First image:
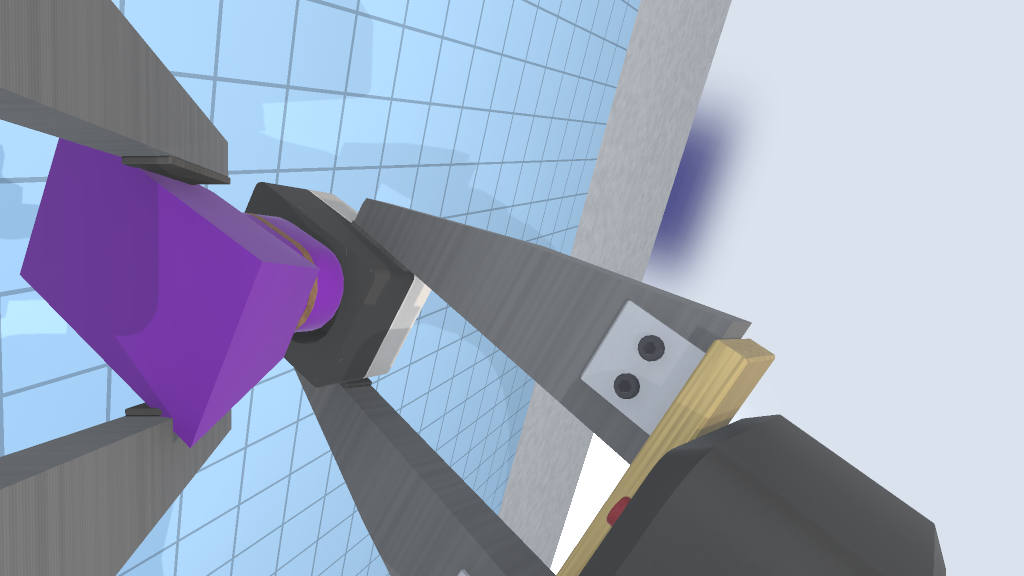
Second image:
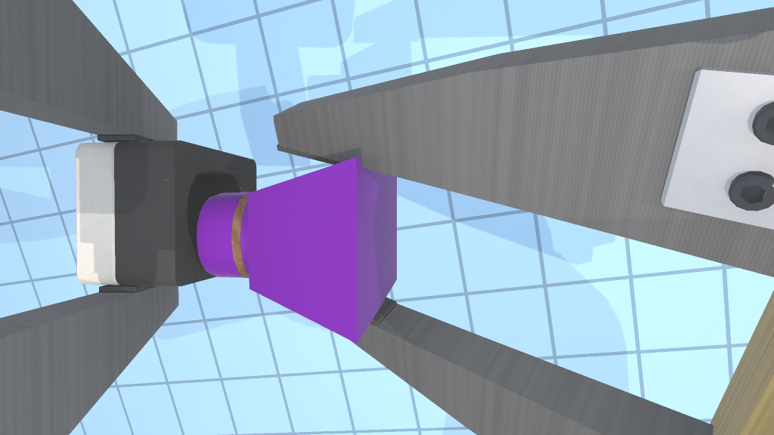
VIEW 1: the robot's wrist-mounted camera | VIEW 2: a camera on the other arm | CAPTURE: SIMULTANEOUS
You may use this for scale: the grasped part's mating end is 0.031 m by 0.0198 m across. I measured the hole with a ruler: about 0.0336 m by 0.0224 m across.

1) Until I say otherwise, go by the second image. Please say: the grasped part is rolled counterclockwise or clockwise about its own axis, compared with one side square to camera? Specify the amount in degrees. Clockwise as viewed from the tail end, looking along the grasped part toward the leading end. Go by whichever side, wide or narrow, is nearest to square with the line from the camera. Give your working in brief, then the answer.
Across its leading end, its midline runs from (227, 194) to (229, 269)
Square to the camera, that would run from (229, 194) to (227, 270)
So it's rolled about 6° counterclockwise
=> Counterclockwise, 6°
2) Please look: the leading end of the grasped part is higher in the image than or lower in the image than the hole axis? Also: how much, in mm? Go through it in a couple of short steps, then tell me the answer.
Leading end at (228, 232), hole at (222, 213)
Gap along the axis ≈ 3.3 mm
Pushed straight in, it lands at (215, 232)
Its miss has a component of 19.1 px down in the image
Scale that way ≈ 3.94 px/mm
Offset = 19.1 / 3.94 = 4.8 mm
=> Lower, 4.8 mm
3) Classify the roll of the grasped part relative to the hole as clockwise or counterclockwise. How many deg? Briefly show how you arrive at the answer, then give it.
Across its leading end, its midline runs from (227, 194) to (229, 269)
Matched to the hole, that would run from (228, 194) to (227, 269)
So it's rolled about 4° counterclockwise
=> Counterclockwise, 4°
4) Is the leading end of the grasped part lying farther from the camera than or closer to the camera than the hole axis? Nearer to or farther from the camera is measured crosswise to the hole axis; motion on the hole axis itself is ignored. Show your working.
The second image: leading end at (228, 232), hole at (222, 213)
The first image: leading end at (295, 273), hole at (288, 282)
Let g be the gap along the axis, d the offset away from the second image's camera, and s the offset downward in the second image
s ≈ 4.8 mm
In the second image it looks 1.2 mm out along the axis: 0.89 g + 0.45 d - 0.01 s = 1.2
In the first image it looks -2.0 mm across the axis (down is positive): -0.55 d - 0.83 s = -2.0
Solving: g = 3.2 mm, d = -3.6 mm
=> Closer
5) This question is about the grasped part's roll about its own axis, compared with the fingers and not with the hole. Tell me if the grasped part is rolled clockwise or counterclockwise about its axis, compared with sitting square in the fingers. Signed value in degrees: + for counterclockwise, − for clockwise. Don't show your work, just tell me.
-29
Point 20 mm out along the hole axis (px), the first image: (213, 282)
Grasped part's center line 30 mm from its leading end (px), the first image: (171, 270)
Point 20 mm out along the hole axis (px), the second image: (297, 212)
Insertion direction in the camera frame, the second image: [-0.99, 0.00, 0.14]
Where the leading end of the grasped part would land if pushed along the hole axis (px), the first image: (306, 273)
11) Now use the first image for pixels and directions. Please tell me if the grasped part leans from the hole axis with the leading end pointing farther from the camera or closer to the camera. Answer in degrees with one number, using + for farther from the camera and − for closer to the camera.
0
